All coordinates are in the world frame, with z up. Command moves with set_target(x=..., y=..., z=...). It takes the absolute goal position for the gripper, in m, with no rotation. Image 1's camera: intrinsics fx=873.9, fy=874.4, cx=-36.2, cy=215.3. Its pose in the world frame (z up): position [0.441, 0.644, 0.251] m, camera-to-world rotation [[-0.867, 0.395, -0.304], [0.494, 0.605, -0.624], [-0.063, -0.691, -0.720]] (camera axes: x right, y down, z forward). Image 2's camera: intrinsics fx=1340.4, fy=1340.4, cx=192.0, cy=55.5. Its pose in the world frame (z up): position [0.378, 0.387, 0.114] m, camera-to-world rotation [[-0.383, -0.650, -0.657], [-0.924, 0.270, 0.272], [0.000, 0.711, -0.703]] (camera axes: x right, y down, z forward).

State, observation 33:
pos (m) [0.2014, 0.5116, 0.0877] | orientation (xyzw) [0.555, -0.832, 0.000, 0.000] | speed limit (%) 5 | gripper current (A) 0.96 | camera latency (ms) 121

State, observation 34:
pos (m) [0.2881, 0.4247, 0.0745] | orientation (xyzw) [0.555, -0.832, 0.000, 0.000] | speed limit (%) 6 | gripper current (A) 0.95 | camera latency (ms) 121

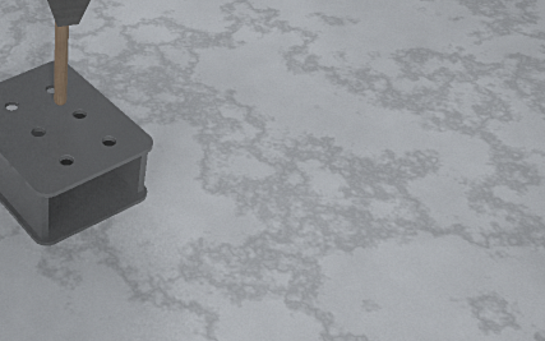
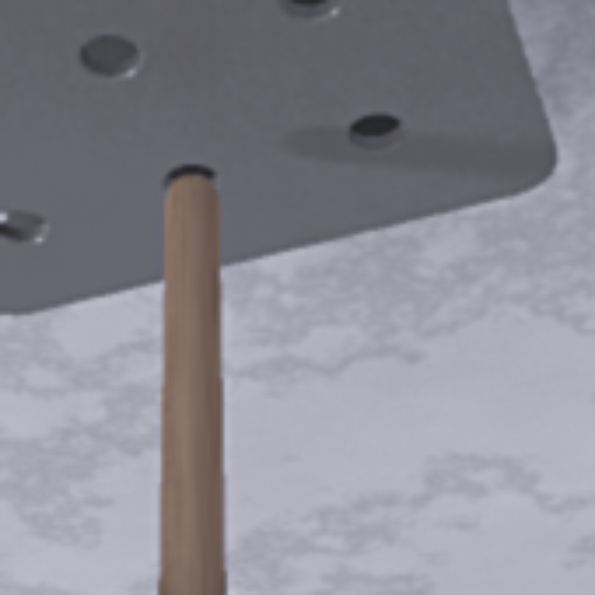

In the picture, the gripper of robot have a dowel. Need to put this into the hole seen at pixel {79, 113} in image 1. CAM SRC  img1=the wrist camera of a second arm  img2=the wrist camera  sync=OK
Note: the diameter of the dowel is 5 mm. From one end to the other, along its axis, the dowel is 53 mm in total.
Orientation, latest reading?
[0.555, -0.832, 0.000, 0.000]
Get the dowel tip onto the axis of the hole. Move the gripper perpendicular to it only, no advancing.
set_target(x=0.2809, y=0.4278, z=0.0745)
